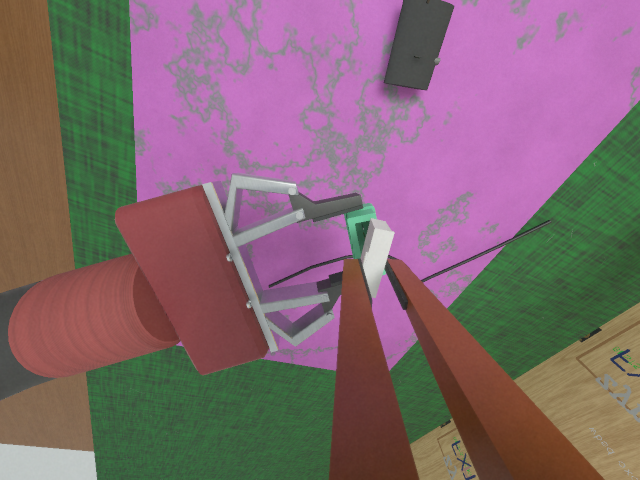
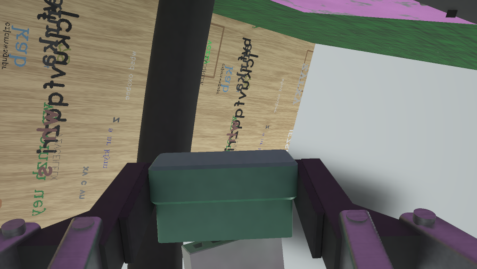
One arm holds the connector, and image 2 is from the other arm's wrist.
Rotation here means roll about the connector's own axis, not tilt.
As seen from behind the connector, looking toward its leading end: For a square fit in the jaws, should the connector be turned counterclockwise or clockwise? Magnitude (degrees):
11 deg counterclockwise
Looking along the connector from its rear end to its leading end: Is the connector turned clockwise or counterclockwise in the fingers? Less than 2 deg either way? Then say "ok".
clockwise
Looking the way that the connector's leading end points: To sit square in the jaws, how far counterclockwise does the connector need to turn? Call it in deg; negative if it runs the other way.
11
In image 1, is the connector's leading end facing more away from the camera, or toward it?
away
